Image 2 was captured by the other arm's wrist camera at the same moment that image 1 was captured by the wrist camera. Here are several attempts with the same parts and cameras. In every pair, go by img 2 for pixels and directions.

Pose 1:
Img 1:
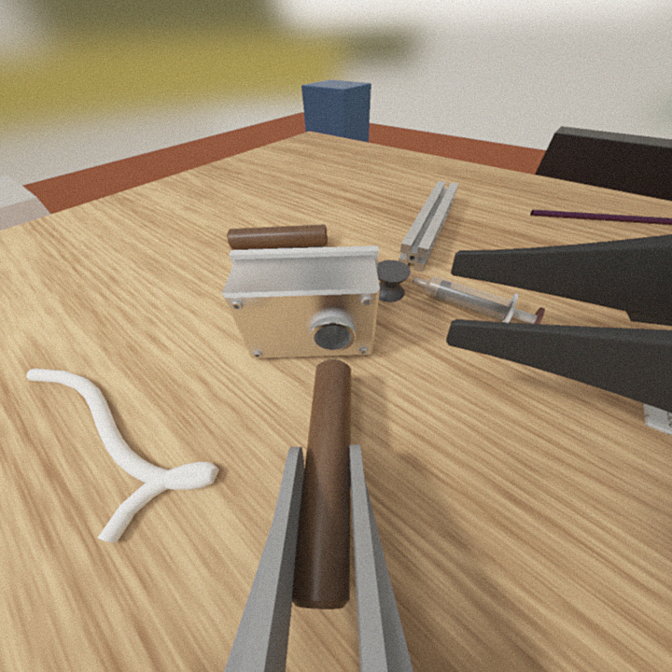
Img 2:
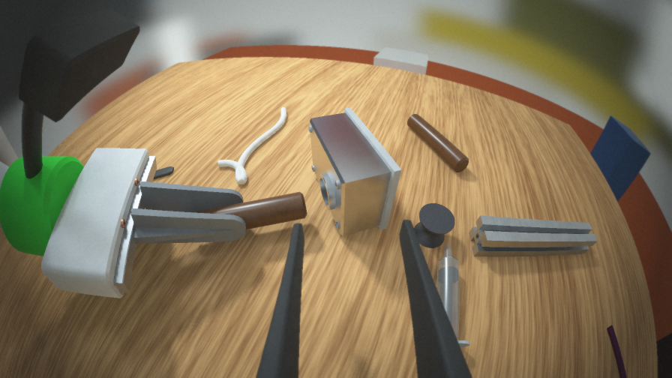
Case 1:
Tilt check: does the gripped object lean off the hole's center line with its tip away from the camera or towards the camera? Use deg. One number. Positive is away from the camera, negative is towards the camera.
-2
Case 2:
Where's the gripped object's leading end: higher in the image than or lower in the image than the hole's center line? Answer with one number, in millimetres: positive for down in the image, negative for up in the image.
4.5
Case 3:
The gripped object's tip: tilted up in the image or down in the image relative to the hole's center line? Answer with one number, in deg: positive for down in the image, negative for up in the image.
3
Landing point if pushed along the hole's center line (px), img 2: (324, 199)

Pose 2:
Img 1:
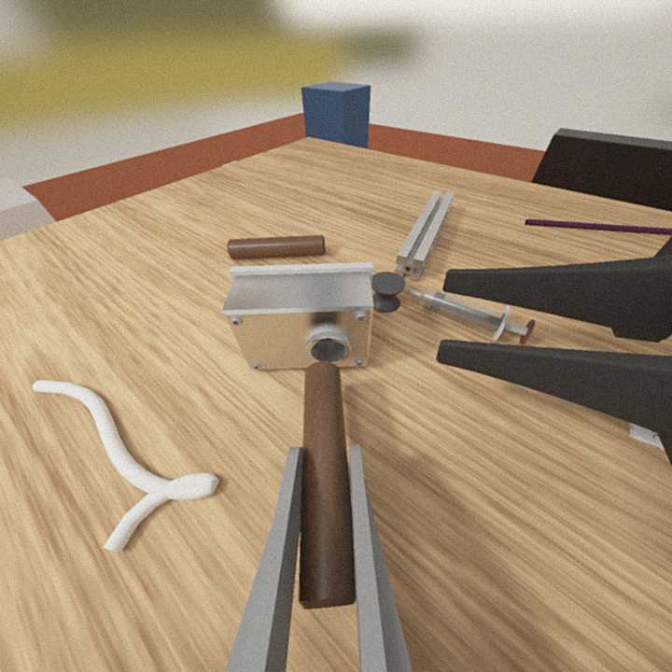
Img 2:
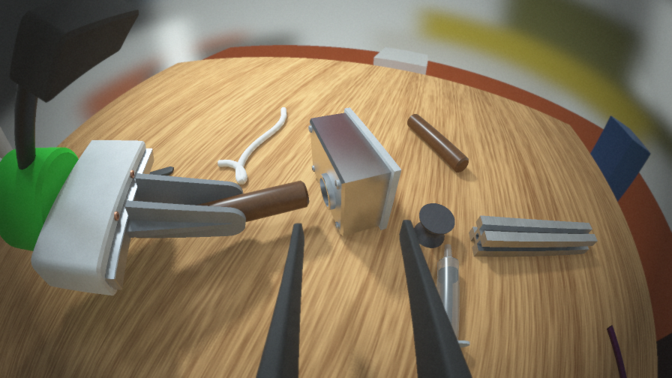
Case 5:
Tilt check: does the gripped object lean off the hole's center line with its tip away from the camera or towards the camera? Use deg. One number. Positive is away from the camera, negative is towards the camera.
4
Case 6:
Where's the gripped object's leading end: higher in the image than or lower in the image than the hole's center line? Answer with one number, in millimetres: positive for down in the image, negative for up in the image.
-2.2
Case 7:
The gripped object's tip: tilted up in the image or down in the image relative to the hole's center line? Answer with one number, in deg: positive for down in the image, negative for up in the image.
0
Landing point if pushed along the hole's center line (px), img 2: (322, 189)

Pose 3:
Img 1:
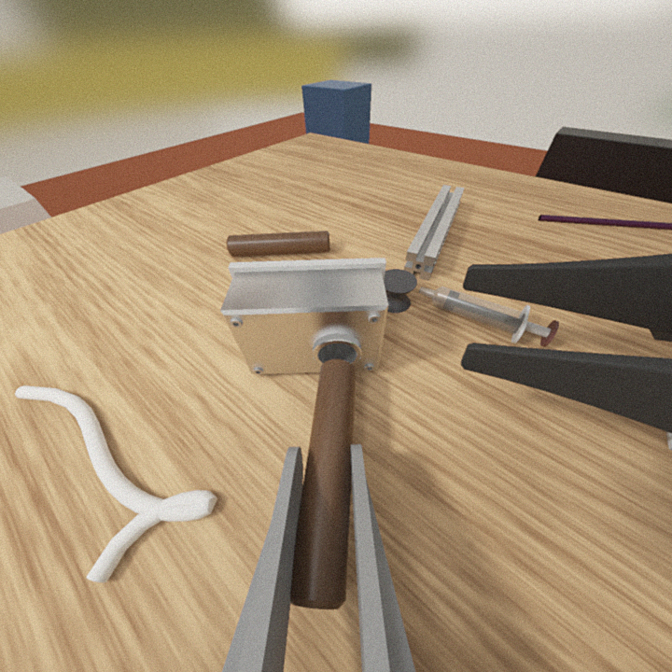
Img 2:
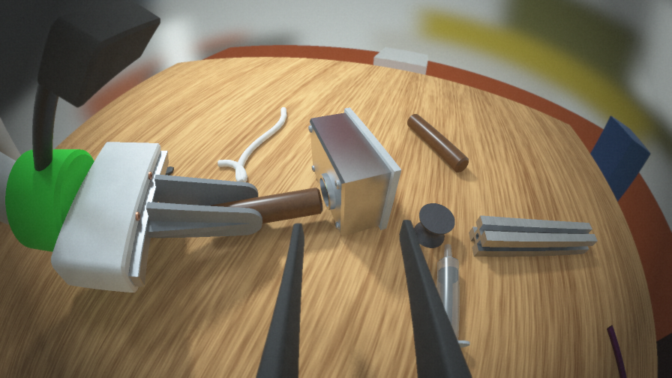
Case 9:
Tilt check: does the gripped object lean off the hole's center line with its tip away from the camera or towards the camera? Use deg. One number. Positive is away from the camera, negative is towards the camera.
-4
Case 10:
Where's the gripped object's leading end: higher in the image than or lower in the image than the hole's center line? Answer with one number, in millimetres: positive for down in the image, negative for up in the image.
4.3
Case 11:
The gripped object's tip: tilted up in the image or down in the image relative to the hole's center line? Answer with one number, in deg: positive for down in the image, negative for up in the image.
4
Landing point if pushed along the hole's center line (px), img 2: (324, 199)
